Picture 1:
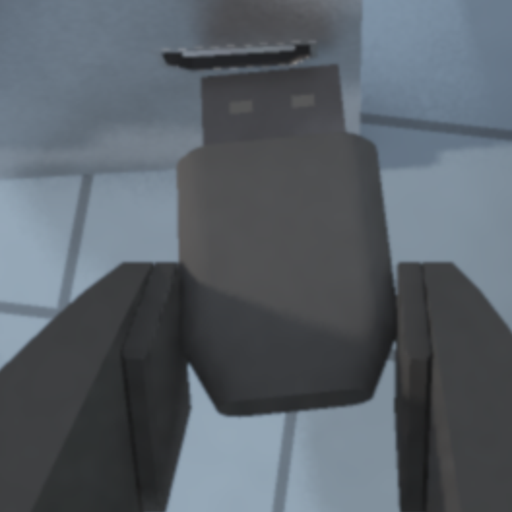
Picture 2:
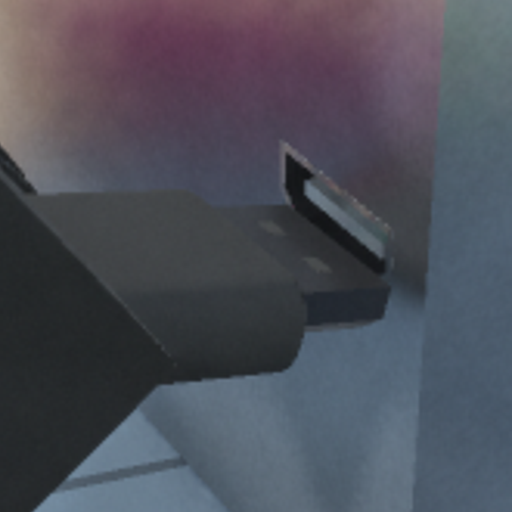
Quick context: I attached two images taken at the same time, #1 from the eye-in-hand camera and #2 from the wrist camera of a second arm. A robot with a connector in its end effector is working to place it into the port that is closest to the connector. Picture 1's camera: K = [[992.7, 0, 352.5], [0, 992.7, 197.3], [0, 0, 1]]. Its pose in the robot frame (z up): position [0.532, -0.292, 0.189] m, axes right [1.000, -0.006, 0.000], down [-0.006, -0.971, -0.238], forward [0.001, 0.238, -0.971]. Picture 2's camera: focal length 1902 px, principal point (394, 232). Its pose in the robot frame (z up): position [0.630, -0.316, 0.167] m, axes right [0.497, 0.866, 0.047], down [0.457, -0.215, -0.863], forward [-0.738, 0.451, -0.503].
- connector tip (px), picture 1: (271, 81)
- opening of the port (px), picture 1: (238, 58)
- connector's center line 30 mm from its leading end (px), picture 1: (292, 359)
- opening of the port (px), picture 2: (334, 221)
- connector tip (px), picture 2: (333, 270)
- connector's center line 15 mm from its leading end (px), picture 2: (163, 282)
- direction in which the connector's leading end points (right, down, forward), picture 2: [0.78, -0.04, 0.63]
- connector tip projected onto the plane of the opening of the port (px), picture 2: (354, 264)
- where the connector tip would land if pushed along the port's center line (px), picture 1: (270, 64)

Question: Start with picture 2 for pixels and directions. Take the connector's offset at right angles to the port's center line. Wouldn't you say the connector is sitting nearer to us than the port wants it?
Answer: Yes

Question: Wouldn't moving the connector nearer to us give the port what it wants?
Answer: No

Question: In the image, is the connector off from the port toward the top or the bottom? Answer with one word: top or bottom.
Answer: bottom

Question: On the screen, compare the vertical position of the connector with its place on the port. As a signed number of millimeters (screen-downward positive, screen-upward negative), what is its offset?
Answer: +3.6 mm

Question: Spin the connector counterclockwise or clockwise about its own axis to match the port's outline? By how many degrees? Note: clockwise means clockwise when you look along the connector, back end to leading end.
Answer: clockwise, 0.1°

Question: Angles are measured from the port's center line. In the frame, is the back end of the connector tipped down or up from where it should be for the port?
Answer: up

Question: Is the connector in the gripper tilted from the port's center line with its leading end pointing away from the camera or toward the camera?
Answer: away

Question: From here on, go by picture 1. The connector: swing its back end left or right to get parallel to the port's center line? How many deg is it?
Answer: left, 1.1°

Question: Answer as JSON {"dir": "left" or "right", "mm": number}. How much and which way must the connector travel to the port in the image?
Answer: {"dir": "left", "mm": 3.3}

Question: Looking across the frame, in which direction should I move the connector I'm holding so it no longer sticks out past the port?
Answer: To the left.
